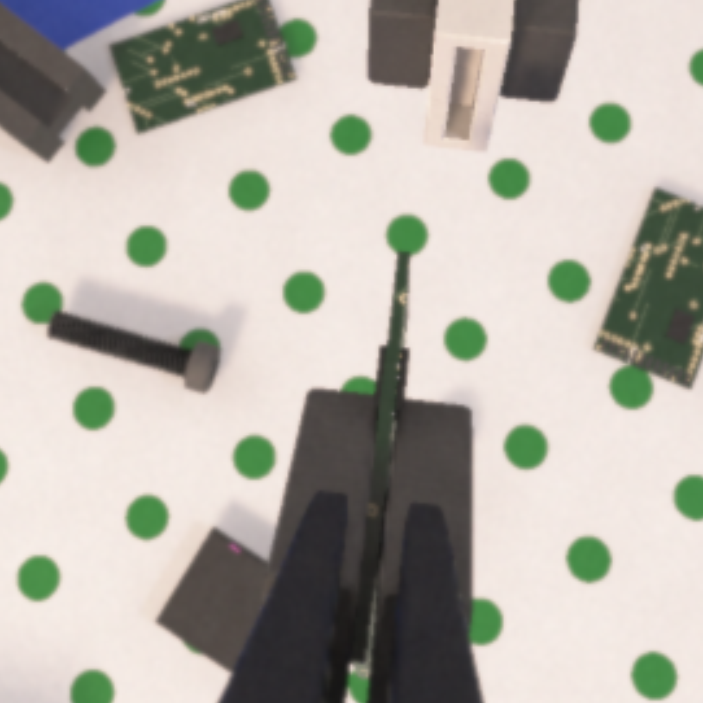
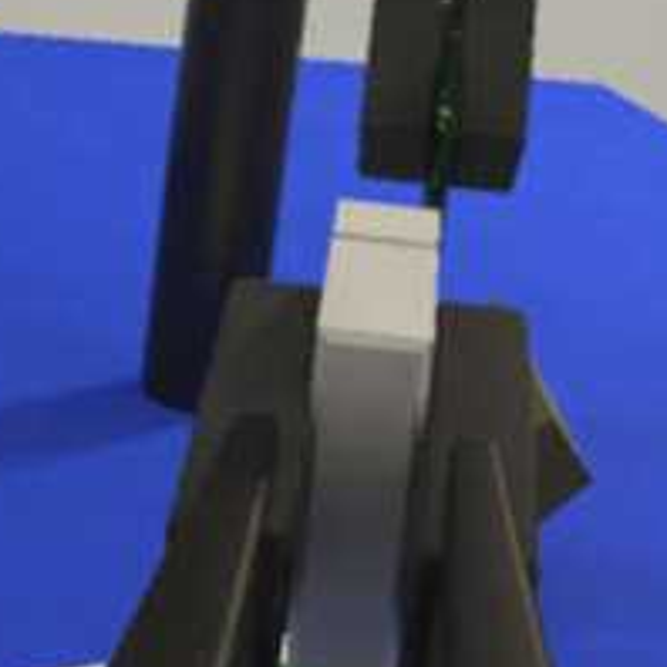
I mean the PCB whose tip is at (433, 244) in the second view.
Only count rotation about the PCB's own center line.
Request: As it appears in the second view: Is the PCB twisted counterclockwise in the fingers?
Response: No

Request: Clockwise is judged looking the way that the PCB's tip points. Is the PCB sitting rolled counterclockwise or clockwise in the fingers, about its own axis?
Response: Counterclockwise

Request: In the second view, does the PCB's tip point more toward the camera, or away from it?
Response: Toward
